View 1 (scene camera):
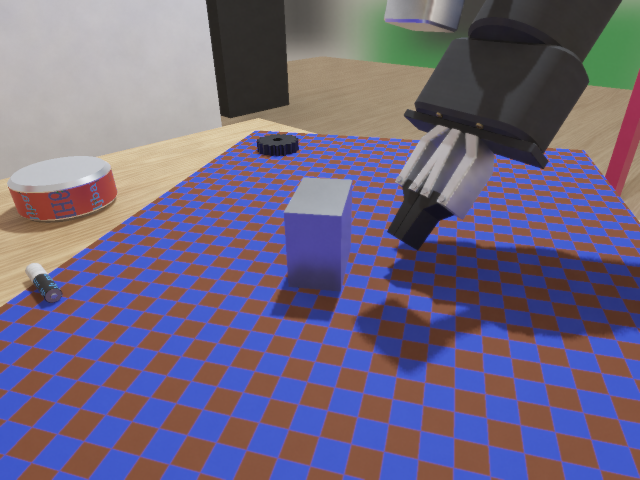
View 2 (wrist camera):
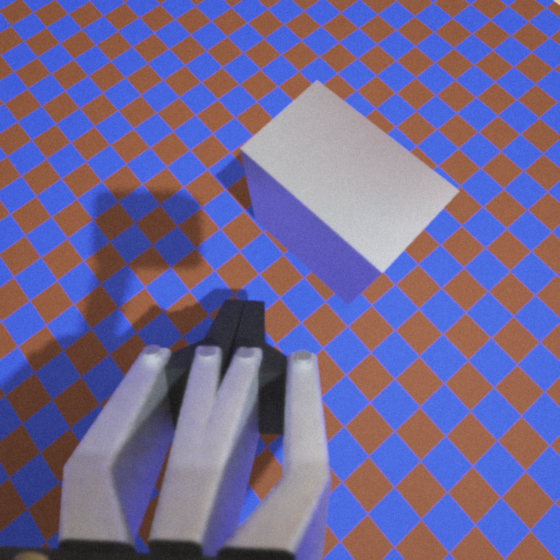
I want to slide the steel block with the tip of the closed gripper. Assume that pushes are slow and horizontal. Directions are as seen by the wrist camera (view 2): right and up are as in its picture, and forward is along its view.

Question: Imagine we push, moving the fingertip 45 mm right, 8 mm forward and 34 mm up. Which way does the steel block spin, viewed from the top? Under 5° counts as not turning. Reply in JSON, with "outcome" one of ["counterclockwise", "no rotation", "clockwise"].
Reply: {"outcome": "counterclockwise"}

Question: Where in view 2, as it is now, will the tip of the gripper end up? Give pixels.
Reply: (360, 237)

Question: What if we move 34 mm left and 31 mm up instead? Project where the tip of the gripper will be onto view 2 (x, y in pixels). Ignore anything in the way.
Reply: (154, 244)

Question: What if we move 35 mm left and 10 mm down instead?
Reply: (153, 353)
